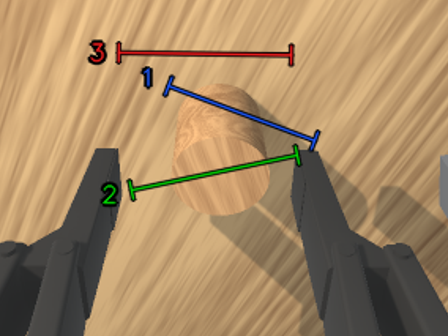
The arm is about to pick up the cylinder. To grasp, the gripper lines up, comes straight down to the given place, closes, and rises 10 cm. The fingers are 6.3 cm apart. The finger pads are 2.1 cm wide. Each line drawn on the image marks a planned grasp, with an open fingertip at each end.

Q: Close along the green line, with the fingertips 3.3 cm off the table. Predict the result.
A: It's held firmly, and lifts cleanly.
